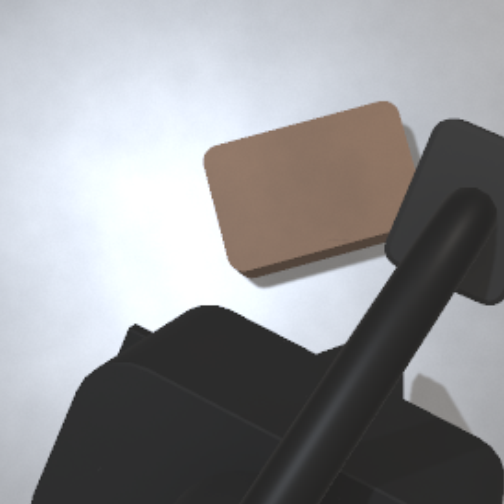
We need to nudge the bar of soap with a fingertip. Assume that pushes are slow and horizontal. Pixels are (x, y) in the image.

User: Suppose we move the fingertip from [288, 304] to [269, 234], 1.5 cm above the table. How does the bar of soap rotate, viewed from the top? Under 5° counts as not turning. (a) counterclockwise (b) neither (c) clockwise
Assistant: c
